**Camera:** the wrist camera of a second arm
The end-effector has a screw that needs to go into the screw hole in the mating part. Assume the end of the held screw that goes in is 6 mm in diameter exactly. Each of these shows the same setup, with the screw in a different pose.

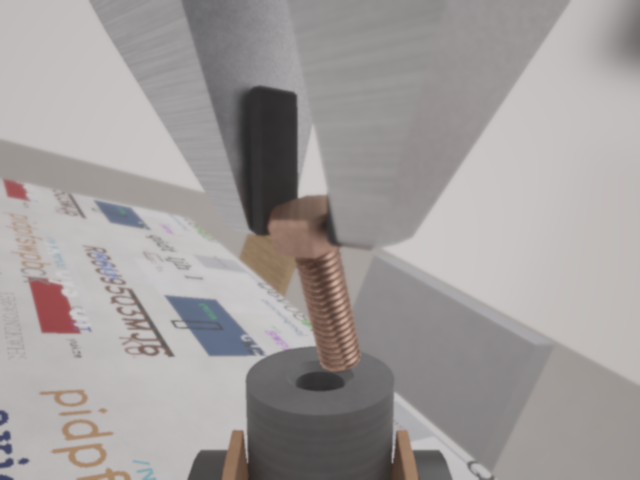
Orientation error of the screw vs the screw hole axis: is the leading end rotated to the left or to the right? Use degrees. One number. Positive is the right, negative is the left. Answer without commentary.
11
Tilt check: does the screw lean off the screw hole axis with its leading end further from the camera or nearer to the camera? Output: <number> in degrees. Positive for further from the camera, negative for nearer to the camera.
15
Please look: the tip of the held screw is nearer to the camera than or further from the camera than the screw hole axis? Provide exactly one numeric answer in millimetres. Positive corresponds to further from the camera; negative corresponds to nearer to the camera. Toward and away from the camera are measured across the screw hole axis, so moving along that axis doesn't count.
-2.1
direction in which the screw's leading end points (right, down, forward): [0.19, 0.90, 0.40]

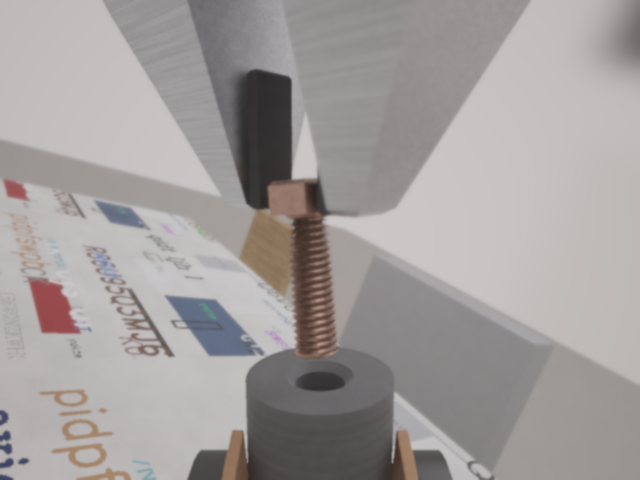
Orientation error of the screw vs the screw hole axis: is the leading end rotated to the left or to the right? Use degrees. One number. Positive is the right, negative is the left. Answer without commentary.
4
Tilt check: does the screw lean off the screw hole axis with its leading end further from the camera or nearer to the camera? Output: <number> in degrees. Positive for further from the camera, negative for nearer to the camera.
-6
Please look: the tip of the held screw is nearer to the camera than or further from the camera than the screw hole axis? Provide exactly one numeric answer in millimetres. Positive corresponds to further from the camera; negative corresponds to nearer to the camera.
-4.4
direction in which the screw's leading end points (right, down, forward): [0.06, 1.00, 0.06]

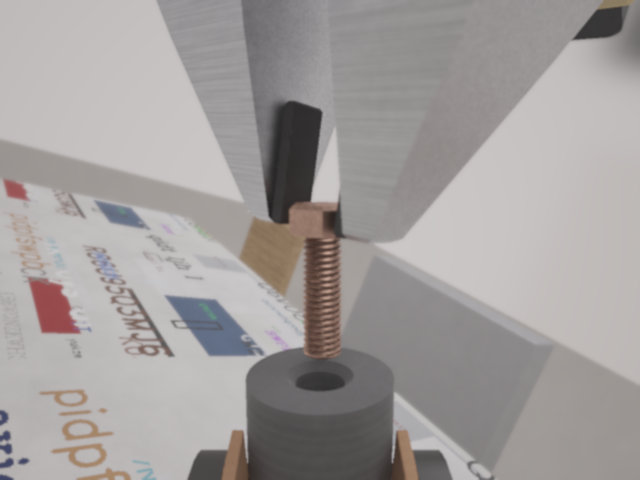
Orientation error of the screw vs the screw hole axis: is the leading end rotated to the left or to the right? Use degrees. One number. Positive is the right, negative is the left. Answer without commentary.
0
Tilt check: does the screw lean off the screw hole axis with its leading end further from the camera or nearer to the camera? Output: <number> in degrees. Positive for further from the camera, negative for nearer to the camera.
0
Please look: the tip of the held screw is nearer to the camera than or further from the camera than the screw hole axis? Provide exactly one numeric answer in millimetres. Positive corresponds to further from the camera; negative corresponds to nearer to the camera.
4.2
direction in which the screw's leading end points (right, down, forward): [0.00, 0.99, 0.16]

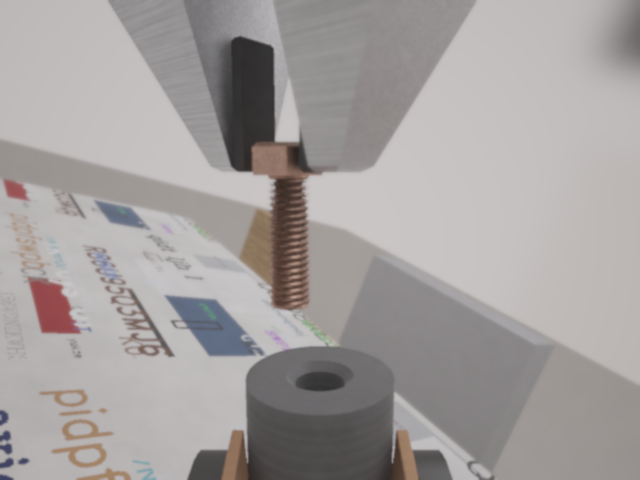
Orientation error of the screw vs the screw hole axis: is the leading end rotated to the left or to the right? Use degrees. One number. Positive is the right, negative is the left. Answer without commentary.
0
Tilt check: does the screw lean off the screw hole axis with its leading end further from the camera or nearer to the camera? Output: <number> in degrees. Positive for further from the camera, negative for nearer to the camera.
0
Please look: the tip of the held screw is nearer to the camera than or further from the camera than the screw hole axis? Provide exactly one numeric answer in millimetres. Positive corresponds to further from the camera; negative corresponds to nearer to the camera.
1.6
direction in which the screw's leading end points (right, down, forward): [0.00, 0.99, 0.16]

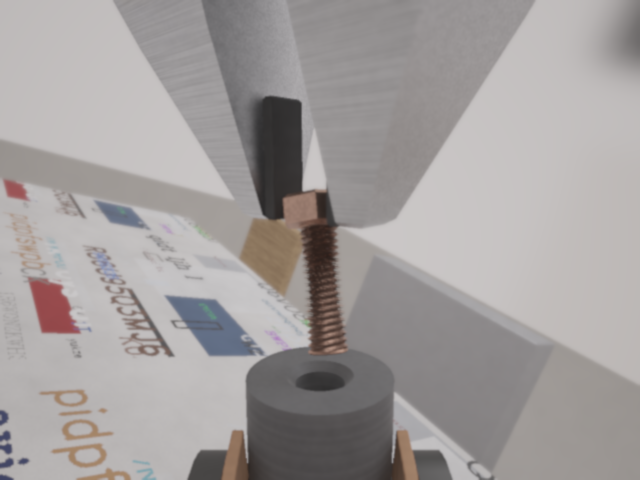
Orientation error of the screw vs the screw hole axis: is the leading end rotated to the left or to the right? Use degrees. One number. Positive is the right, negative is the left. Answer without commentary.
5
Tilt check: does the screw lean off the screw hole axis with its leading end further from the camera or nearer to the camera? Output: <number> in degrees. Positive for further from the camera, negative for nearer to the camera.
-15
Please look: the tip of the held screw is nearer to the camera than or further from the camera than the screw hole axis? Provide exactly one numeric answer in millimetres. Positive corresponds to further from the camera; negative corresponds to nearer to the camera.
-0.5
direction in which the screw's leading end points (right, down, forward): [0.08, 0.99, -0.11]

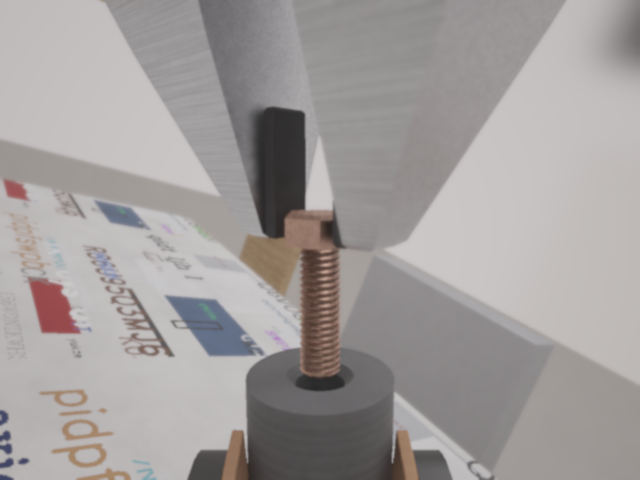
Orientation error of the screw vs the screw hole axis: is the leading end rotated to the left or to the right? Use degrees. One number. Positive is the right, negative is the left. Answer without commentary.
0
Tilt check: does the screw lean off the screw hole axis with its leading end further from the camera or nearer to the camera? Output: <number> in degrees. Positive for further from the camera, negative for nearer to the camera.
0
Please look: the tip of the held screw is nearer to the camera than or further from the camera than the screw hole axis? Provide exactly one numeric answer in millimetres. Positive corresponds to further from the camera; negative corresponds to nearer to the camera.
0.0
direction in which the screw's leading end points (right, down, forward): [0.00, 0.99, 0.16]

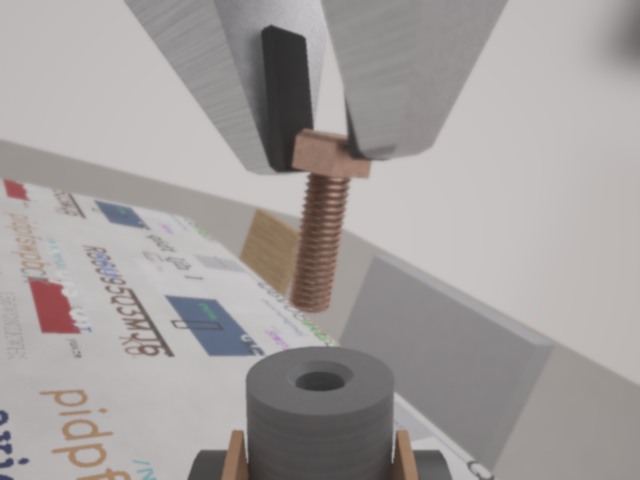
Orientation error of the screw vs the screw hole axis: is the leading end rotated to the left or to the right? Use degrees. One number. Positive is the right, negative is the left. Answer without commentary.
-9
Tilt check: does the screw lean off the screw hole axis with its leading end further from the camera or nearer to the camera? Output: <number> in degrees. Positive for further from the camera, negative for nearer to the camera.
8
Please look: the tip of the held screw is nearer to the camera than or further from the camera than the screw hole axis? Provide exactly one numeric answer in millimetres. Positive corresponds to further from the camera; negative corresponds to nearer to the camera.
-1.9
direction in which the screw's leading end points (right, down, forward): [-0.15, 0.94, 0.29]

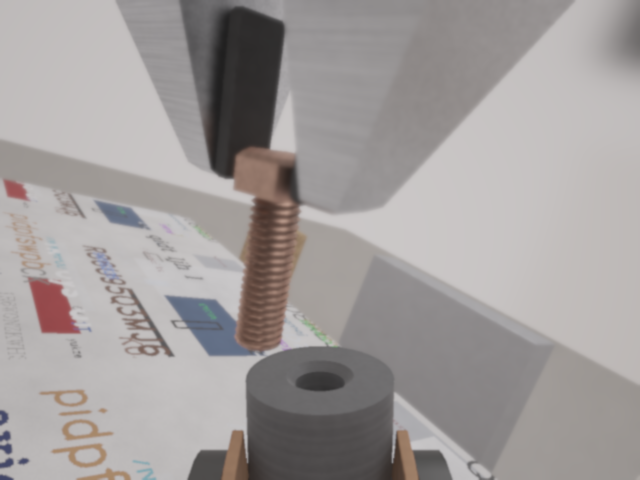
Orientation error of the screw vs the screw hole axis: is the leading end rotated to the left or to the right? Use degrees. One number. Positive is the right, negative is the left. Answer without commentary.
-9
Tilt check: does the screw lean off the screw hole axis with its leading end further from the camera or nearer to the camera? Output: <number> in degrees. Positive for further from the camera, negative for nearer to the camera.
7
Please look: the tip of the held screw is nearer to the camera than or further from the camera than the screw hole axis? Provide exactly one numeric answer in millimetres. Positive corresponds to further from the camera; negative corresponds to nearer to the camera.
-7.9
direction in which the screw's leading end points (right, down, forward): [-0.16, 0.95, 0.27]
